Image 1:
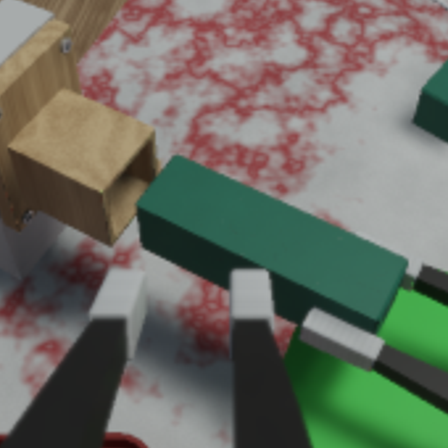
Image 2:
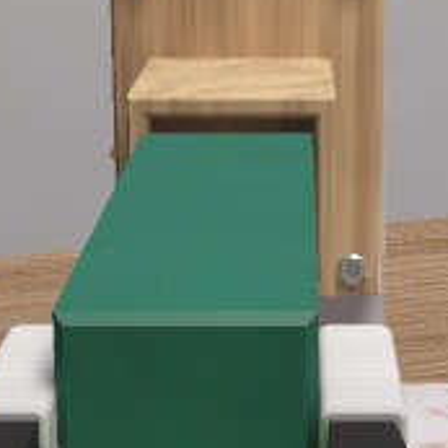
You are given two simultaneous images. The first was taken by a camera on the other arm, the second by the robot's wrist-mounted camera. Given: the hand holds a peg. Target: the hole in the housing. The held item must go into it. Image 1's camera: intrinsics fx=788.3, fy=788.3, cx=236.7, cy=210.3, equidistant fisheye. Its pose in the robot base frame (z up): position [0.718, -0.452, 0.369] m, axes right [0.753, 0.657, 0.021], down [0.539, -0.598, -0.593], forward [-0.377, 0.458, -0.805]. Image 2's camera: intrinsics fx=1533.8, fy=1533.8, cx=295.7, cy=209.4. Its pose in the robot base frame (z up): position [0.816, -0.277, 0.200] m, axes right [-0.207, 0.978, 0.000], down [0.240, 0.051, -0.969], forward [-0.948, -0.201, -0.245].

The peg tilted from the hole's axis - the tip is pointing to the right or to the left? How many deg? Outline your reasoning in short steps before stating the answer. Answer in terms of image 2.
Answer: Tip at (228, 214)
50 mm back along its center line: (210, 310)
If it were straight, that would be at (211, 310)
The difference has a component of 1.1 px to the left
At about 7.75 px/mm, that's 1.1 / 7.75 = 0.1 mm
Its rear end leans asin(0.1 / 50) = 0° that way
So: 0°
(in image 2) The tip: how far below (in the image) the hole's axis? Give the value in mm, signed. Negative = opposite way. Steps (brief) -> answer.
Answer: Tip at (228, 214), hole at (232, 199)
Gap along the axis ≈ 10.4 mm
Pushed straight in, it lands at (231, 198)
Its miss has a component of 1.0 px toward the top of the picture
Scale that way ≈ 5.81 px/mm
Offset = 1.0 / 5.81 = 0.2 mm
So: -0.2
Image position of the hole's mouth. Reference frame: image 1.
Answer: (132, 188)
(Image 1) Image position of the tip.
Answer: (156, 200)
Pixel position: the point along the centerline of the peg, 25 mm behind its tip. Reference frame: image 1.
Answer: (214, 228)
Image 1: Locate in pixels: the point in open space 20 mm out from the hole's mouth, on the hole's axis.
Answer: (178, 210)
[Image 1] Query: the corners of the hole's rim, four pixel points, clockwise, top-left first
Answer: (150, 140), (155, 186), (116, 236), (108, 191)
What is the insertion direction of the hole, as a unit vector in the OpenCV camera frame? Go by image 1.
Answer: [-0.87, -0.40, 0.27]
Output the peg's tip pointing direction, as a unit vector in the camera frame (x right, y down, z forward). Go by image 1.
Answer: [-0.87, -0.41, 0.28]
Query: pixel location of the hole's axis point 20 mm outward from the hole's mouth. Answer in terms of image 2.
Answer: (226, 230)
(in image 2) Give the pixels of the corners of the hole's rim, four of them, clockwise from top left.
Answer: (148, 119), (314, 119), (313, 278), (152, 278)
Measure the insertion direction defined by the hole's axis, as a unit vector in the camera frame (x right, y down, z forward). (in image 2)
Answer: [0.00, -0.25, 0.97]
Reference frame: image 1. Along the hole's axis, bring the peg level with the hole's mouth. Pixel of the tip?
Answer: (132, 188)
